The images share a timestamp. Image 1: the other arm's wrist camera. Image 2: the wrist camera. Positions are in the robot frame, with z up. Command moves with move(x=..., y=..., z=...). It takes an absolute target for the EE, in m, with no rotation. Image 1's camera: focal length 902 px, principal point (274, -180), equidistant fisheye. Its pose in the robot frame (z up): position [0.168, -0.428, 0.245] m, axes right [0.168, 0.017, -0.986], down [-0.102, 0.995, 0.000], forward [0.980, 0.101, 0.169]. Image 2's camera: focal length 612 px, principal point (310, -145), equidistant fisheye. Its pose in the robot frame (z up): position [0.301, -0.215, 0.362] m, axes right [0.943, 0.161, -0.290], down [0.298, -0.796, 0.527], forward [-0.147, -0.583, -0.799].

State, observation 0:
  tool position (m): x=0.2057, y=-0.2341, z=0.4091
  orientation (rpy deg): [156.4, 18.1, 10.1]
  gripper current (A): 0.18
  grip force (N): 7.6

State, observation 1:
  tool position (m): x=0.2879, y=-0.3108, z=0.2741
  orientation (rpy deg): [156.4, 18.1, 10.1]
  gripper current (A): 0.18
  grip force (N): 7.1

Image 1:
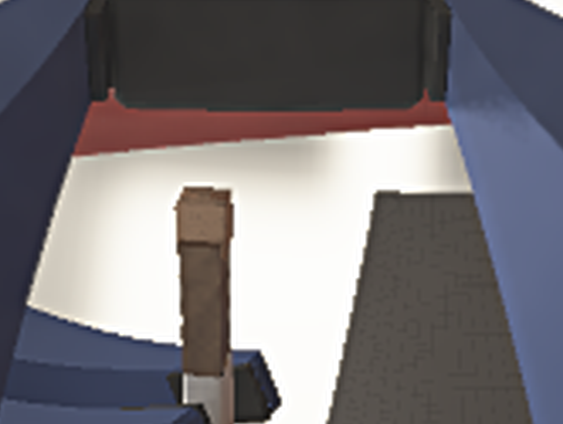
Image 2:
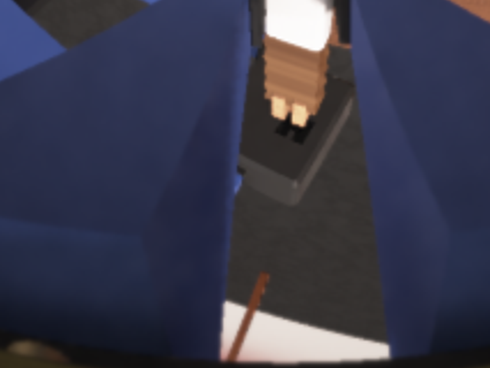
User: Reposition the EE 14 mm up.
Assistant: move(x=0.2879, y=-0.3108, z=0.2881)
